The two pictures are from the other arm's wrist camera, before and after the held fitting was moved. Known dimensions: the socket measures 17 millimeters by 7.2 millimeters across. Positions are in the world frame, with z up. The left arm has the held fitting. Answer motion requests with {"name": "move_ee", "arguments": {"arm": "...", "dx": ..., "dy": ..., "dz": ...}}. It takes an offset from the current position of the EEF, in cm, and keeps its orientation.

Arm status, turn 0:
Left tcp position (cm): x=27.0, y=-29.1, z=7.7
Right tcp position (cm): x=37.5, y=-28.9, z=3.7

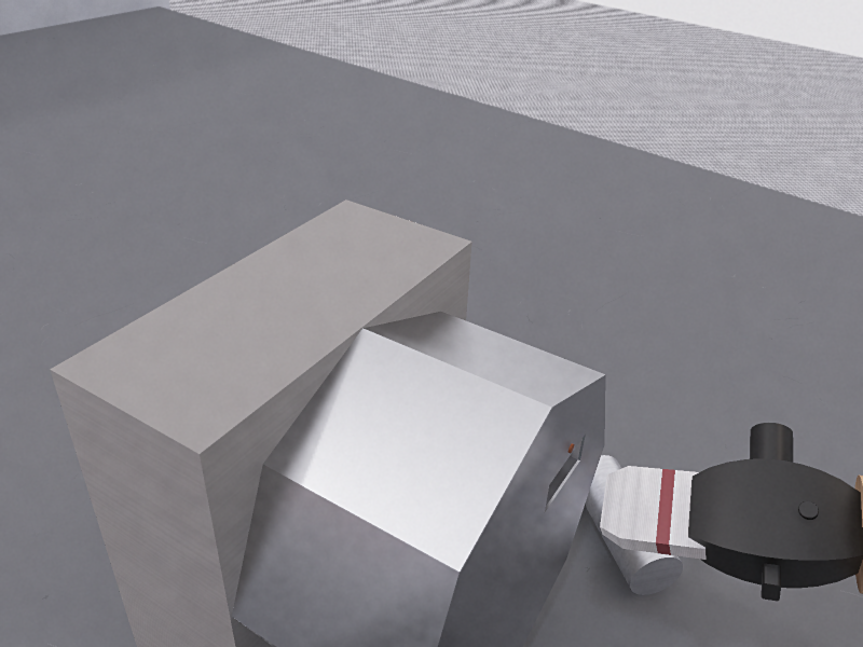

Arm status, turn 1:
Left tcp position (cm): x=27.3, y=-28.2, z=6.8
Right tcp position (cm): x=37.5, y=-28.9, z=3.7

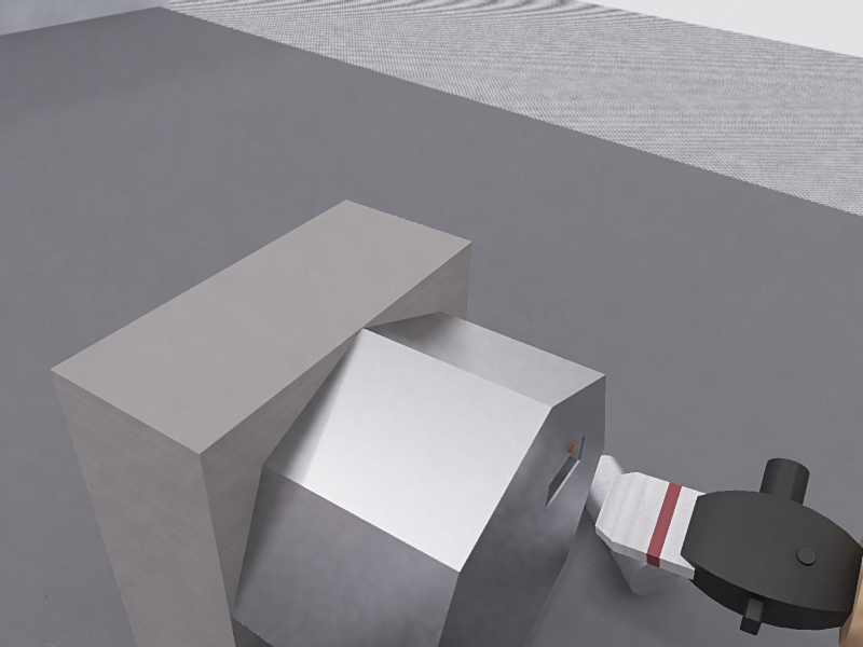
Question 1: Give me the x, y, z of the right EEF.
x=37.5, y=-28.9, z=3.7
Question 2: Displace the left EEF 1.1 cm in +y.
{"name": "move_ee", "arguments": {"arm": "left", "dx": 0.0, "dy": 1.1, "dz": 0.0}}
